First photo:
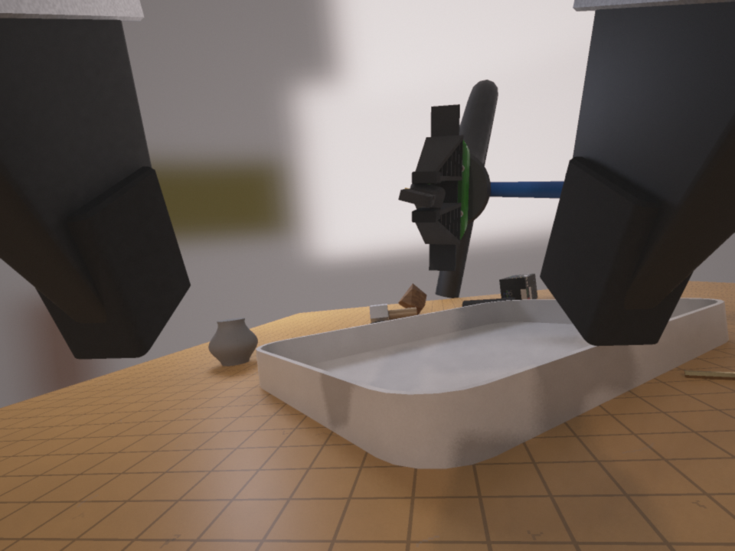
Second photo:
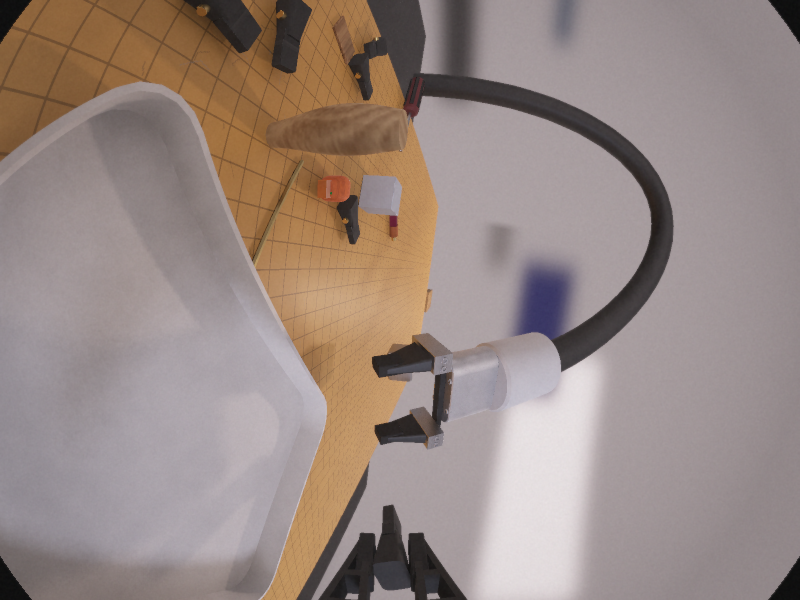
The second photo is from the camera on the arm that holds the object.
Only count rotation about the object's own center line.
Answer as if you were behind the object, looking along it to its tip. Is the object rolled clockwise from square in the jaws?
no

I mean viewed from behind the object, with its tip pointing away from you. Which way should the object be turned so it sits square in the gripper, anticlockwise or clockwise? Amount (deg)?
15° clockwise
